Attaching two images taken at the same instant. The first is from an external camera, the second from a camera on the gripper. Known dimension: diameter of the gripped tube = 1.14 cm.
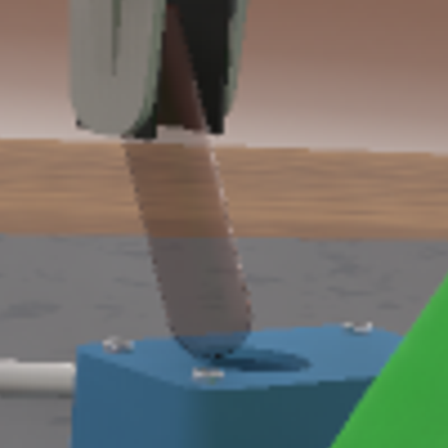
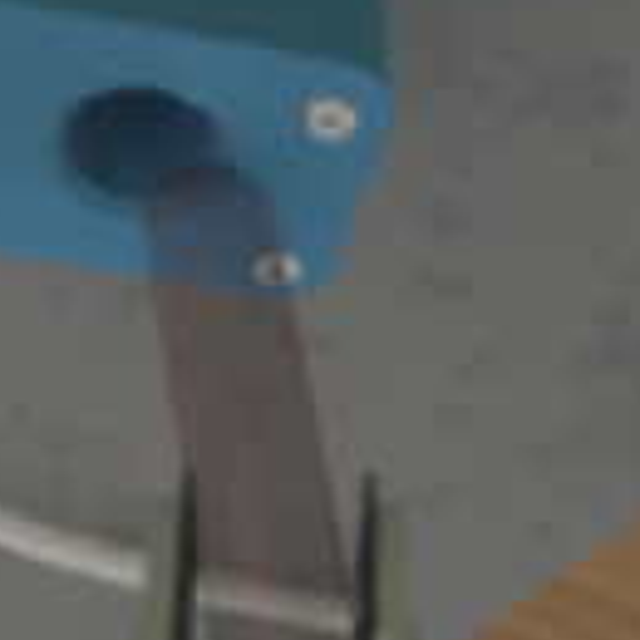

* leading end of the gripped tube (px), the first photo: (219, 355)
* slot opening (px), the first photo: (250, 359)
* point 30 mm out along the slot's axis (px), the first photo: (268, 141)
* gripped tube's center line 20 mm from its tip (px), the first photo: (184, 213)
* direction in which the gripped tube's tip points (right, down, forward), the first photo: [0.23, 0.95, 0.21]
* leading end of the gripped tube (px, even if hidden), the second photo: (198, 173)
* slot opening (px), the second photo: (140, 155)
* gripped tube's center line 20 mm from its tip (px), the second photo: (237, 378)
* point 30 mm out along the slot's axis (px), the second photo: (111, 431)
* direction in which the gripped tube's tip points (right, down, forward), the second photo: [-0.16, -0.92, 0.37]
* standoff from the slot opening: 0.8 mm
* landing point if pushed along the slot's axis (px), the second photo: (199, 167)
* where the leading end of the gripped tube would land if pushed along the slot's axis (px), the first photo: (219, 361)
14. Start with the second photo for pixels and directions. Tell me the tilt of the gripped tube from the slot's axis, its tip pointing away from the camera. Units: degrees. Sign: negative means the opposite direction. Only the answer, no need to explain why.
-13
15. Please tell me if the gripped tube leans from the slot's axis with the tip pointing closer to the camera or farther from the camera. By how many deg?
13° closer
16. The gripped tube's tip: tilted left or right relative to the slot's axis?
left
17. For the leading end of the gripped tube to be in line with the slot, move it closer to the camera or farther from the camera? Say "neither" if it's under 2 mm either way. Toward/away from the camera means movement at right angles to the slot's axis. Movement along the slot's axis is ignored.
neither
